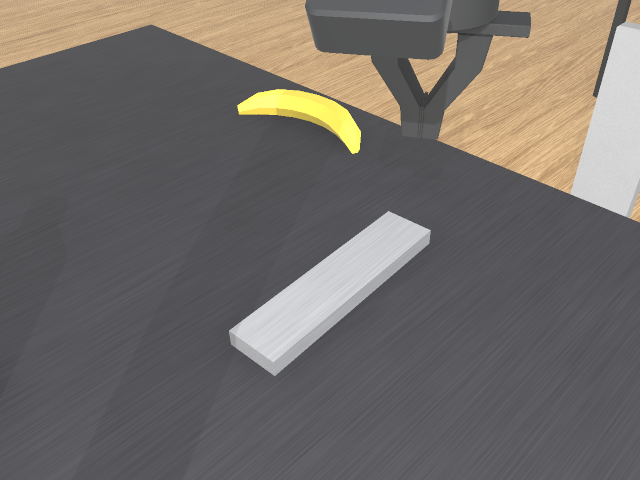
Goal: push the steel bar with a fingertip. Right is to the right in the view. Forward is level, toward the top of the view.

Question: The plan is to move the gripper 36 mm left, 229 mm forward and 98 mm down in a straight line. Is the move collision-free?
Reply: Yes.
